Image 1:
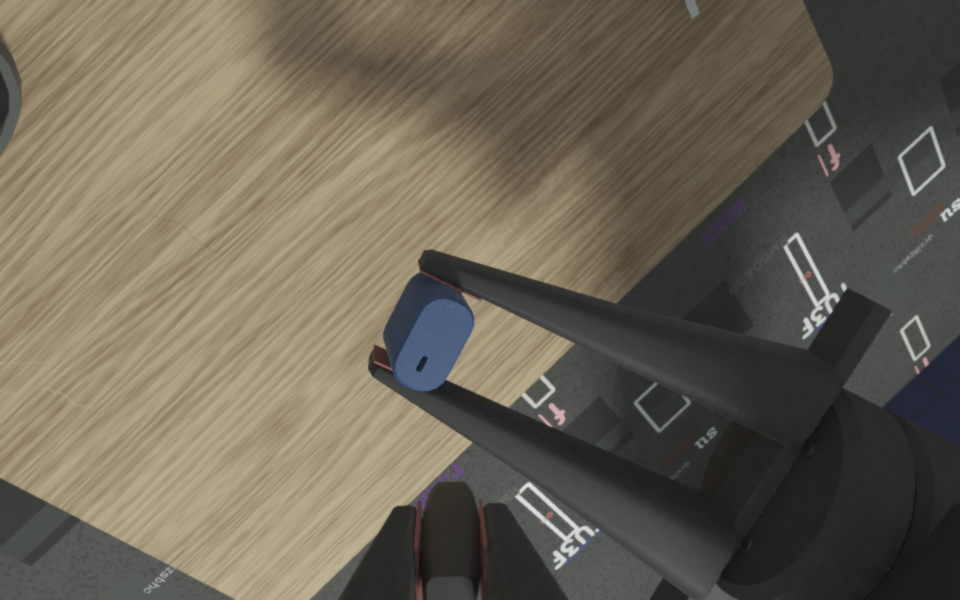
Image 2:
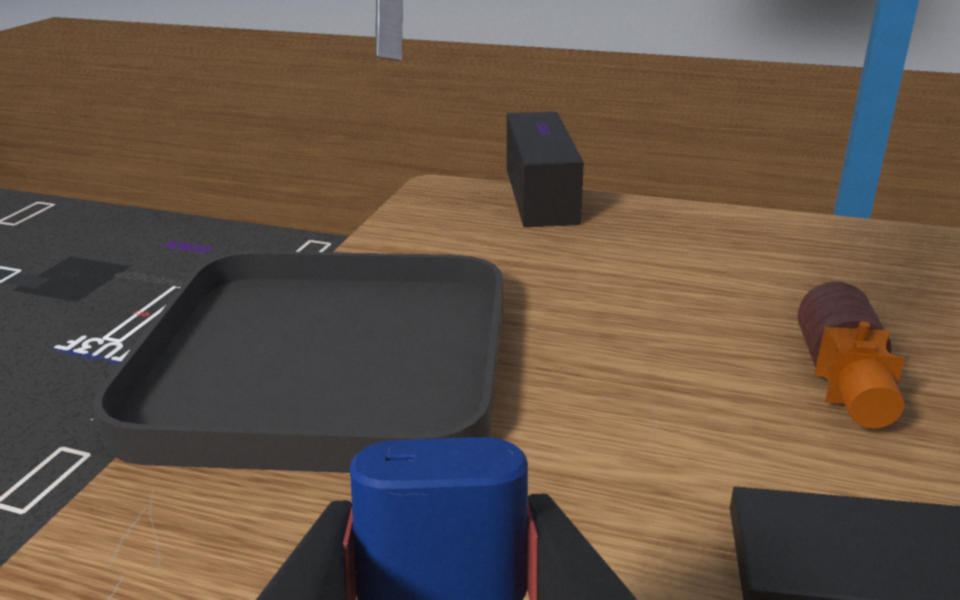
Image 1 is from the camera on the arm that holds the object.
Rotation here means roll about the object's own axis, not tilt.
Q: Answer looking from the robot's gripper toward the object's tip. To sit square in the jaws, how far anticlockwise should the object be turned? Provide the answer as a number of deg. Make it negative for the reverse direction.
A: 0
